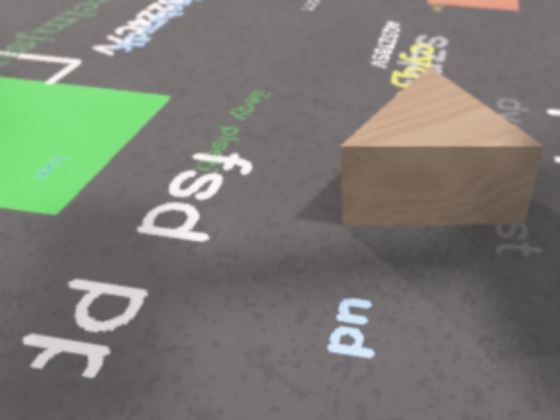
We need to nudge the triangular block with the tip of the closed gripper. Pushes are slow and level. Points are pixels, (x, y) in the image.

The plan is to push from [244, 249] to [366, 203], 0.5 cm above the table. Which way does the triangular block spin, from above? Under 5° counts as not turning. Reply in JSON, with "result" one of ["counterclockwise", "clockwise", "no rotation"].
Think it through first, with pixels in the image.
In the image, it goes mostly right.
The center of mass is at [433, 155]. Projected to the push's height, it's at [431, 179].
The push's line passes through the center of mass.
Pushing right, through the center of mass, slides it with almost no turn.
Answer: {"result": "no rotation"}
